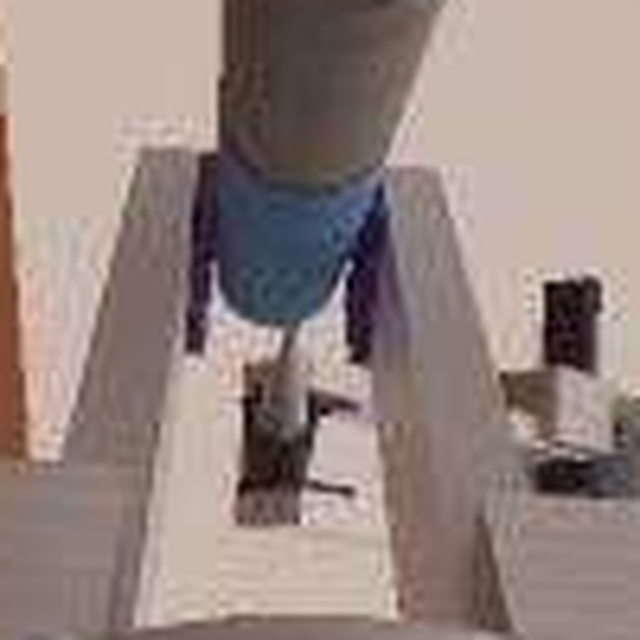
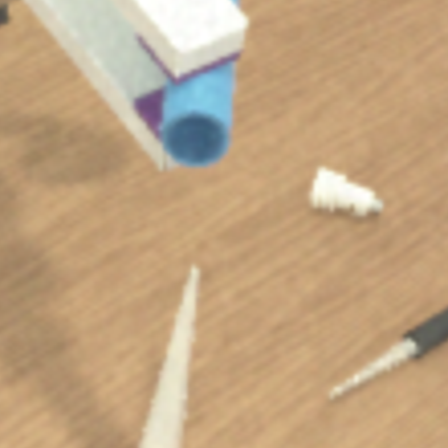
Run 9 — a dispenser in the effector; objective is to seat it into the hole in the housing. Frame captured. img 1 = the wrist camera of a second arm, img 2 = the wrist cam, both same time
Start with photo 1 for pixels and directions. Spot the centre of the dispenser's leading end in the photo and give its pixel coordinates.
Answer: (294, 324)
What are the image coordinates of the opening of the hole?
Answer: (277, 266)
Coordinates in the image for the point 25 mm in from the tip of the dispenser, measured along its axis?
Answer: (287, 373)
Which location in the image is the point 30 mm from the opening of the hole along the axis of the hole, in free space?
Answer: (266, 321)
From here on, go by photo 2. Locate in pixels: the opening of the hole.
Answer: (195, 140)
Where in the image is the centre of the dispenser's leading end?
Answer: (195, 270)
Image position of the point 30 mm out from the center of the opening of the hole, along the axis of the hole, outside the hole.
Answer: (187, 252)
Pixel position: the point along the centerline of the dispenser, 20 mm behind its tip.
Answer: (179, 352)
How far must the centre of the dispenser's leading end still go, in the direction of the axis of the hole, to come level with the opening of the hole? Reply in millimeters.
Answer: 37.7 mm
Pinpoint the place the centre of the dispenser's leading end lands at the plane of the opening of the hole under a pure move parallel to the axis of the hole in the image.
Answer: (205, 125)
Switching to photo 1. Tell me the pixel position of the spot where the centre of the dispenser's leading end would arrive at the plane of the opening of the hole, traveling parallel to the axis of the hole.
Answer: (313, 254)
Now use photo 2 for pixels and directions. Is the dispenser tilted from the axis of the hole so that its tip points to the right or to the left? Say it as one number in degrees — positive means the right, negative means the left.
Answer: +6
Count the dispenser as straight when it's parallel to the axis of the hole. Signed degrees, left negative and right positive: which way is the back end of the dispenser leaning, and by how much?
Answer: -6°
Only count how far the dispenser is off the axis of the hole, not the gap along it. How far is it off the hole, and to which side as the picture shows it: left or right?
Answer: 2.0 mm to the right
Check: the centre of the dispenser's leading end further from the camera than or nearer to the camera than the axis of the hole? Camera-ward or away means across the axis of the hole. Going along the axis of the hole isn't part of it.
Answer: nearer
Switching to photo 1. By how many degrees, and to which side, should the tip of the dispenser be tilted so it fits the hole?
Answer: 2° to the right
